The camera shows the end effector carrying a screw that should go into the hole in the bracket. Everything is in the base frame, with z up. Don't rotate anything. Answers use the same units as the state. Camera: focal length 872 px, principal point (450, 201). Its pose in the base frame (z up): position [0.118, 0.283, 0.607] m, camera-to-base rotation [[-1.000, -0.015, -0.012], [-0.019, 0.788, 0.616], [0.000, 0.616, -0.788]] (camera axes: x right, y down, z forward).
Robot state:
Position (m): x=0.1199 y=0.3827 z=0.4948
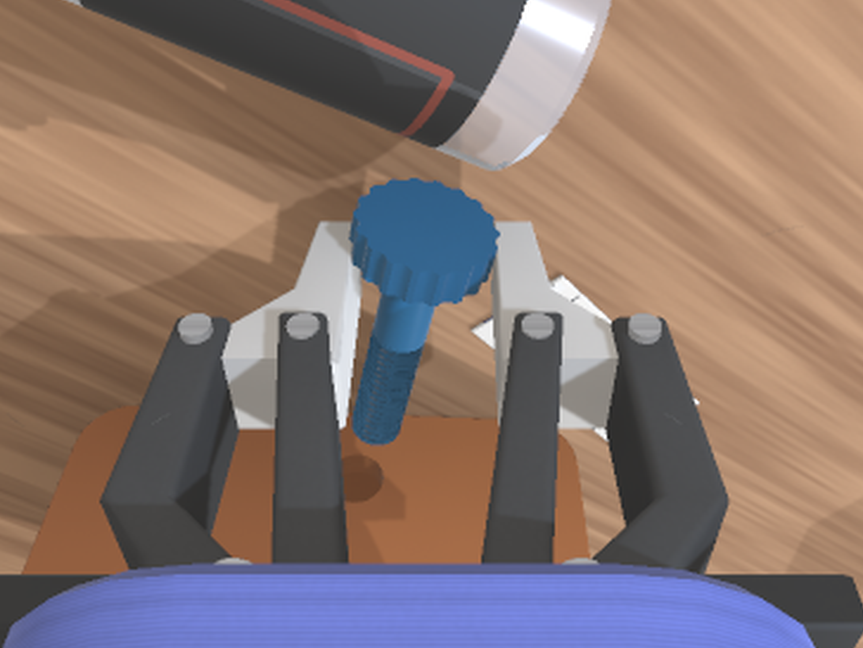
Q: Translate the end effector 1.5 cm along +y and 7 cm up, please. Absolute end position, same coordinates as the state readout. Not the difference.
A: x=0.1199 y=0.3977 z=0.5648

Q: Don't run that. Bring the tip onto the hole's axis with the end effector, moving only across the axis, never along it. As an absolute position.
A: x=0.1238 y=0.3825 z=0.4958
